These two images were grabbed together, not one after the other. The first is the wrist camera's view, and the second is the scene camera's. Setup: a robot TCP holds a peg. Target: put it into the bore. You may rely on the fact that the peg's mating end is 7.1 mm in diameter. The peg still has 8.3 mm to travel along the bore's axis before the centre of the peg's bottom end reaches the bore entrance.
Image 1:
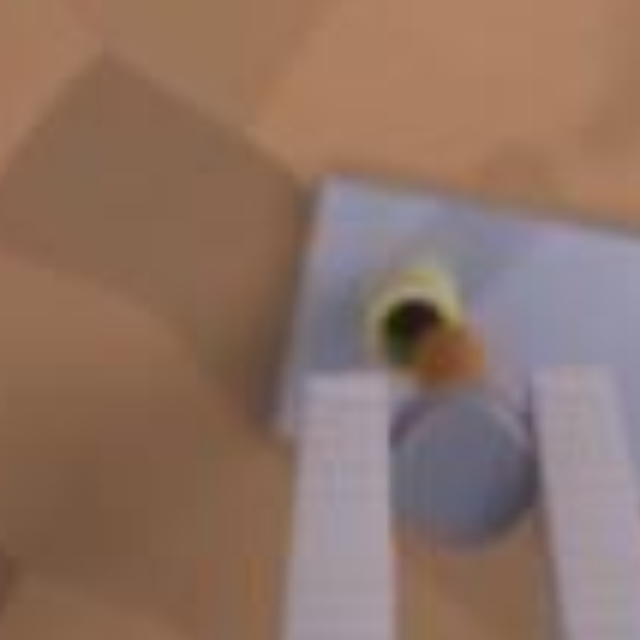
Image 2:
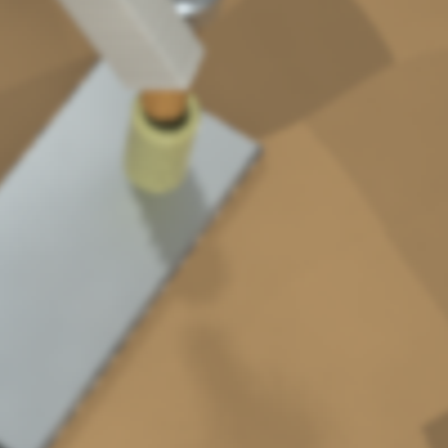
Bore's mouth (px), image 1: (414, 334)
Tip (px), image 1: (450, 355)
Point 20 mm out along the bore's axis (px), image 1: (419, 387)
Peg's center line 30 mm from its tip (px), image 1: (460, 467)
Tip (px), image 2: (163, 100)
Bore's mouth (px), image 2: (166, 111)
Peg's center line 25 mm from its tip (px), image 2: (177, 1)
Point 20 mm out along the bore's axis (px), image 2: (182, 40)
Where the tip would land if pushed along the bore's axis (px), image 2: (157, 128)
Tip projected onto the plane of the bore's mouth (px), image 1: (446, 335)
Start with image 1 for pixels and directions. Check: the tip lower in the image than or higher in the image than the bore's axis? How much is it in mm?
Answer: Lower, 0.1 mm
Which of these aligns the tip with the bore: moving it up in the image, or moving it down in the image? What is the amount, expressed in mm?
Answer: Up, 0.1 mm
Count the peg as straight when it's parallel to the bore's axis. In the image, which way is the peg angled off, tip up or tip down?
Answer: Tip up
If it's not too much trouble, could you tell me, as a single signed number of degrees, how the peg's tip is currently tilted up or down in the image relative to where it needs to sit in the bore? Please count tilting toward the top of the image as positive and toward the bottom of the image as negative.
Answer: +3°
